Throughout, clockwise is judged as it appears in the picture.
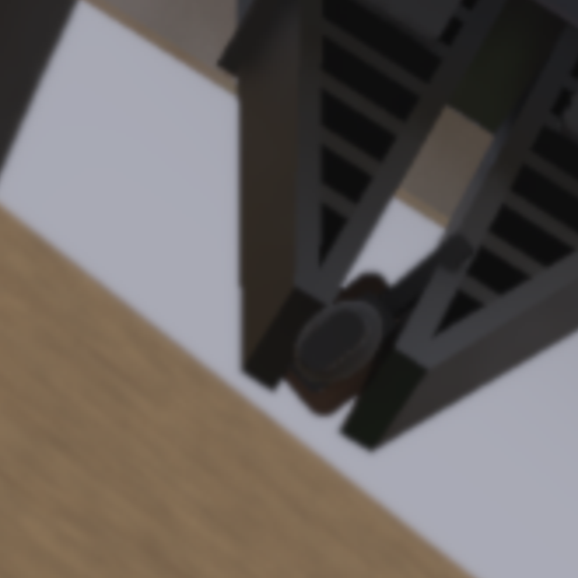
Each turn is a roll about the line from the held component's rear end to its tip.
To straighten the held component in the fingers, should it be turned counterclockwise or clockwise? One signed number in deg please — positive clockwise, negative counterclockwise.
-18

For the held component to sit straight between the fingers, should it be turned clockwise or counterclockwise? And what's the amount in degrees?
counterclockwise, 18°
